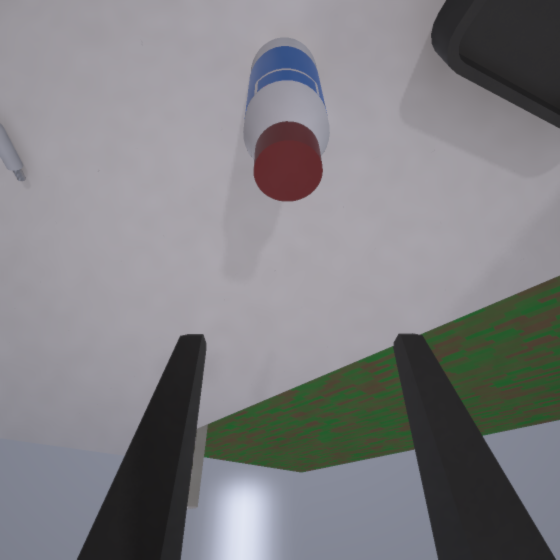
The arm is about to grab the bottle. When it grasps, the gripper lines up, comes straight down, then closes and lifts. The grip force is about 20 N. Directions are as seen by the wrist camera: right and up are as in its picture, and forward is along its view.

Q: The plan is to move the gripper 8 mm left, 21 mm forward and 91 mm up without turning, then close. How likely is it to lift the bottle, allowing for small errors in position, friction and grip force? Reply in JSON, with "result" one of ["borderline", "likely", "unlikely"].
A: {"result": "likely"}

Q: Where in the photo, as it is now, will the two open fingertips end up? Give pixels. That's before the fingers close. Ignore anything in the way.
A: (196, 127) and (361, 128)

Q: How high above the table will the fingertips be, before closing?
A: 72 mm

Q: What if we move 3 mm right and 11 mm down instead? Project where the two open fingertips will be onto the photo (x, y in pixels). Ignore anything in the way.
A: (213, 367) and (404, 366)

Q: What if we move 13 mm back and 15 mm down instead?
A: (196, 389) and (409, 388)
